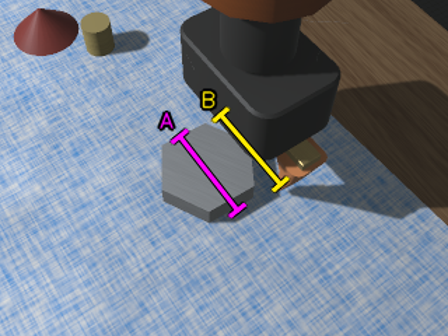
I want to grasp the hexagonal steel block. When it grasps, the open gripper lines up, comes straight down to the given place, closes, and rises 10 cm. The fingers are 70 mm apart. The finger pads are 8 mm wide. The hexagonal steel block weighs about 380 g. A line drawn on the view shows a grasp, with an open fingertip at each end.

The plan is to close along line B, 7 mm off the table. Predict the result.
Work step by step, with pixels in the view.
Open fingertips: [220, 114] and [280, 184]
Way in: clear.
The fingers overlap it by 9 mm from their tips.
They only catch its edge, so the first finger pushes it aside.
Answer: A finger catches its edge, and pushes it aside.
